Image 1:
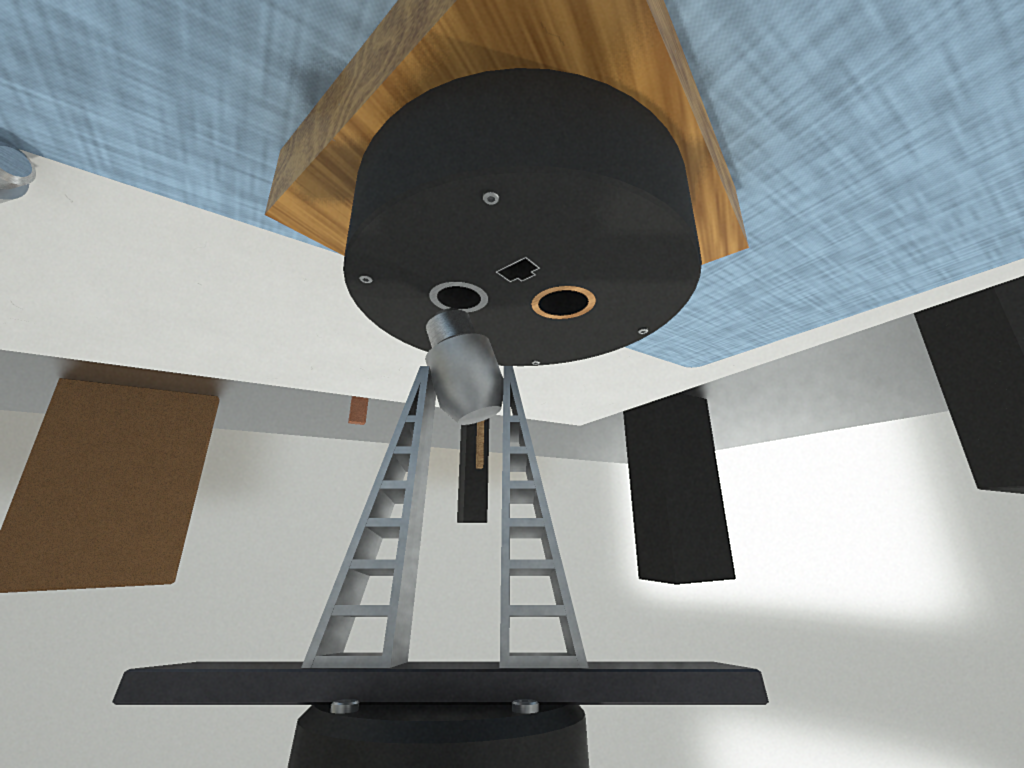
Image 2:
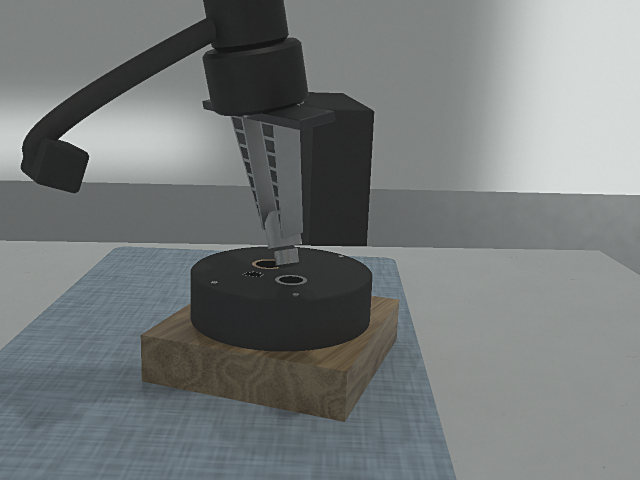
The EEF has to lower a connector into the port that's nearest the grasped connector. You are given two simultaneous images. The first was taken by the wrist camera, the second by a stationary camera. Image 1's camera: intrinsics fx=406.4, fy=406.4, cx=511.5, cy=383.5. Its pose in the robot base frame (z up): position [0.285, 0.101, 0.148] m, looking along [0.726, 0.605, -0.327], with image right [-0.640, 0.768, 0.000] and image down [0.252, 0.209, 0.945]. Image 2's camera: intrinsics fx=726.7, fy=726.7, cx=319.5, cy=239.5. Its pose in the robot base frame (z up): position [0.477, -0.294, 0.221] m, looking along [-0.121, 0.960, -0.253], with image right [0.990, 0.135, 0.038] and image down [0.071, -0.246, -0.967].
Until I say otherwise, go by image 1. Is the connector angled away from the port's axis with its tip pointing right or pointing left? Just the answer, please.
Left
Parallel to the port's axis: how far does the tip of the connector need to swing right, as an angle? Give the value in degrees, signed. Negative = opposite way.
19
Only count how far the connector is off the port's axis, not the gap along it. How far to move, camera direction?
4.1 mm away from the camera.
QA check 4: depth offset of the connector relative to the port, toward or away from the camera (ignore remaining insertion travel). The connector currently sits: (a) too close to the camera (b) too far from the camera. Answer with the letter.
a
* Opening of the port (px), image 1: (459, 298)
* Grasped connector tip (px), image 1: (446, 317)
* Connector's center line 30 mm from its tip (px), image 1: (472, 393)
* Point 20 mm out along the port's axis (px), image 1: (456, 347)
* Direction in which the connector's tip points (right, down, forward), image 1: [-0.34, -0.89, 0.31]
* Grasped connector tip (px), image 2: (288, 267)
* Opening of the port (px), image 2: (291, 279)
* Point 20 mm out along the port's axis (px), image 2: (291, 251)
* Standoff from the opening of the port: 10.6 mm
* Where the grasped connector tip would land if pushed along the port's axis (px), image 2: (287, 282)
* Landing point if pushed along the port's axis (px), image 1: (447, 291)
